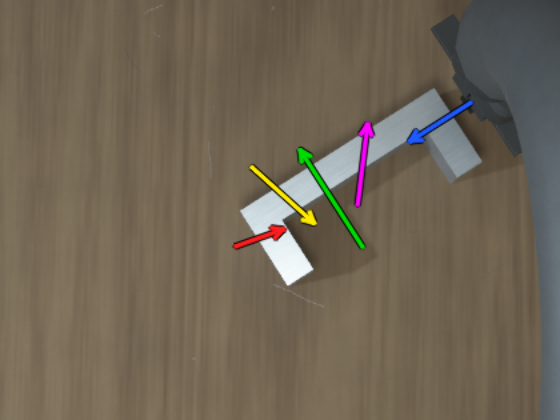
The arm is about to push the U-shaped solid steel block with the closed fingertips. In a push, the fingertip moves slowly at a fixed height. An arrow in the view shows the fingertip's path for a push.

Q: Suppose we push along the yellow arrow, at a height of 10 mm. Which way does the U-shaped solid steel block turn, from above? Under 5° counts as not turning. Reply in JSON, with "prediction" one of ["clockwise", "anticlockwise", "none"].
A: {"prediction": "anticlockwise"}
